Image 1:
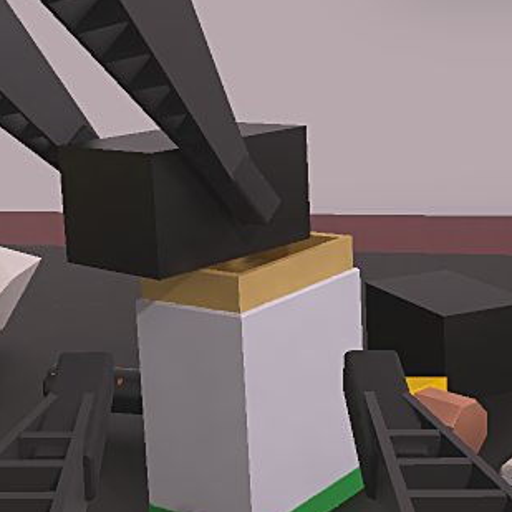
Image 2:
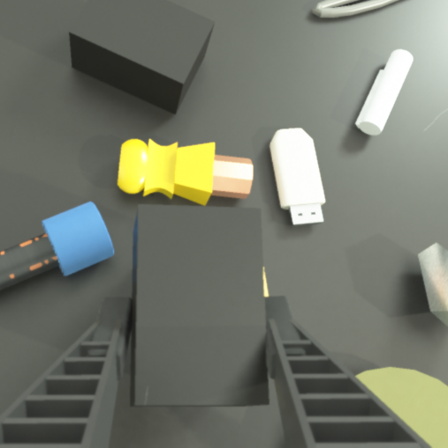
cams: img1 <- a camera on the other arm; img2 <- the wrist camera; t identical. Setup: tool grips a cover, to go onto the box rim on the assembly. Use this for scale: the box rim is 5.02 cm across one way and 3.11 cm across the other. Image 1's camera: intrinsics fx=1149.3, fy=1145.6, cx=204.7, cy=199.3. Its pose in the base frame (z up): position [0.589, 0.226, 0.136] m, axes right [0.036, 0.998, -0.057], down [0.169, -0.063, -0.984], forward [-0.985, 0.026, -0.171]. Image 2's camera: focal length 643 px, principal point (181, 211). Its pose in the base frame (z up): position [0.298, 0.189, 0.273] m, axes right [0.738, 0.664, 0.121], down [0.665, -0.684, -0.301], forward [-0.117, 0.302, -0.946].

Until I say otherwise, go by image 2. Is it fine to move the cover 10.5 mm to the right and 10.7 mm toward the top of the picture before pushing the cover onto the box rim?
No. Roll the cover 6.6° anticlockwise, as seen from its upper end. Then make that move, and slide it straight on.
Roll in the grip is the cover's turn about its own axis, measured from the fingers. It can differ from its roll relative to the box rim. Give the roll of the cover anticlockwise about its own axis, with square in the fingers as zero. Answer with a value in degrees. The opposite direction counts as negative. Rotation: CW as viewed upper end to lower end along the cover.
0.1
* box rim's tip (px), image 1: (249, 249)
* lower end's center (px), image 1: (191, 250)
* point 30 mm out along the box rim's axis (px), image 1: (243, 134)
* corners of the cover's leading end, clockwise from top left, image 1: (67, 262), (217, 225), (311, 238), (159, 281)
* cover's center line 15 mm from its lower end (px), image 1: (188, 193)
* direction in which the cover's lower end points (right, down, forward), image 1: [0.06, 0.98, 0.17]
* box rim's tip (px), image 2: (219, 284)
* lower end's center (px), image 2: (187, 317)
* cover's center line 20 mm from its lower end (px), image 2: (196, 306)
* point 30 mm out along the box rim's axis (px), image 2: (238, 264)
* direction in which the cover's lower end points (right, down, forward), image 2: [-0.12, 0.30, 0.95]
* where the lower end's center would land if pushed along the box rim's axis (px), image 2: (186, 317)
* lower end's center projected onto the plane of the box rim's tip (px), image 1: (191, 252)
